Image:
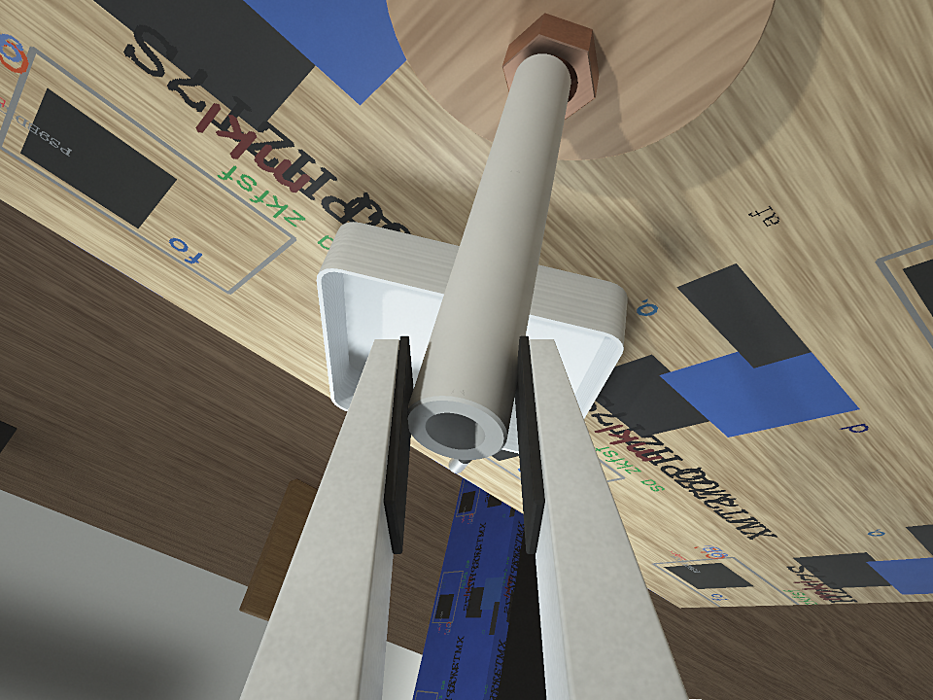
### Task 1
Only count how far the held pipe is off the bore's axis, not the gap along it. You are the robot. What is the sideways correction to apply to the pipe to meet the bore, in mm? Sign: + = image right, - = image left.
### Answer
+2.1 mm

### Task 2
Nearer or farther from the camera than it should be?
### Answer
nearer

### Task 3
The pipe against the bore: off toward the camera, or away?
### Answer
toward the camera

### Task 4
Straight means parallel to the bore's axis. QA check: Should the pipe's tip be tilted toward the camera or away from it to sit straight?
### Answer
The tip should be tilted 7° toward the camera.

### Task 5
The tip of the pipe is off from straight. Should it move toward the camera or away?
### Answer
toward
